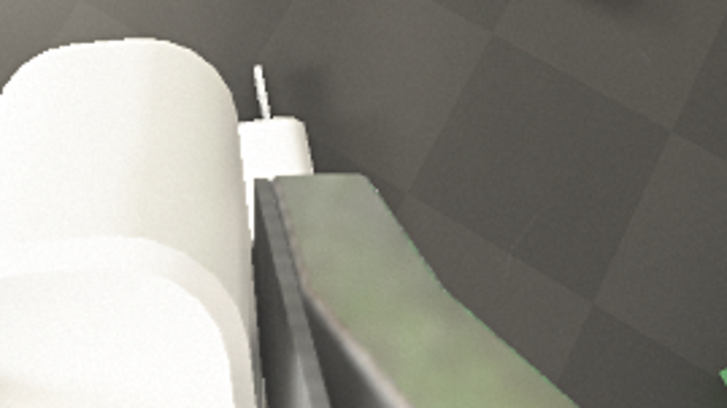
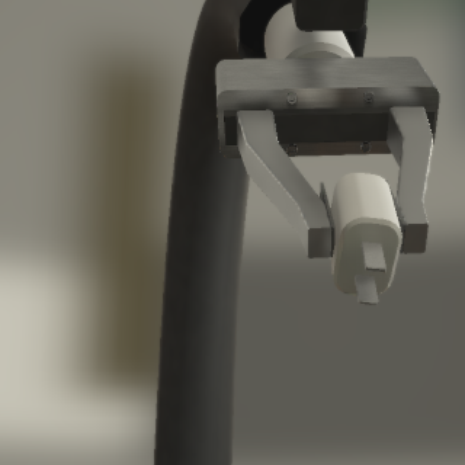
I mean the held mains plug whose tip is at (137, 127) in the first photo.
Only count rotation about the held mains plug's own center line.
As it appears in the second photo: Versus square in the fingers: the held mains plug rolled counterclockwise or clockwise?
Clockwise

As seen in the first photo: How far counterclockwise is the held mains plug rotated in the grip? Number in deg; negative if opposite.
+7

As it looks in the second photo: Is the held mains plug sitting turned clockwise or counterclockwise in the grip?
Clockwise
